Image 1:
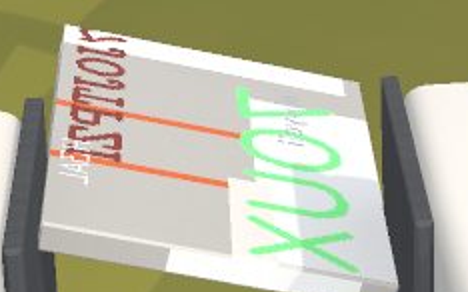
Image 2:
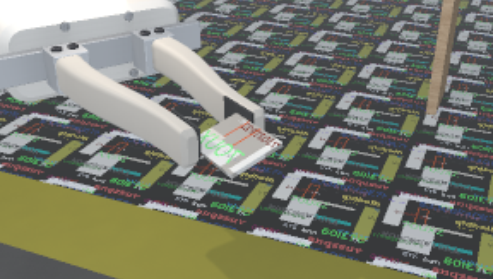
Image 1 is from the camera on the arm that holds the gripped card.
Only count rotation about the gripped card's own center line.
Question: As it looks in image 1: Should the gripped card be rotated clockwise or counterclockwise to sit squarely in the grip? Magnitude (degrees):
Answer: Counterclockwise, 16 degrees
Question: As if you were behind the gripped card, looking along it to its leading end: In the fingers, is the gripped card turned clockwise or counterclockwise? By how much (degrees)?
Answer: Clockwise, 16 degrees
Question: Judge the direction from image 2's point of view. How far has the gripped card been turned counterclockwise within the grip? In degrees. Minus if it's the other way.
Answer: 16
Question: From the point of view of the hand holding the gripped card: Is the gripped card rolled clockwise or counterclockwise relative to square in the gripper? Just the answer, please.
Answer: Clockwise
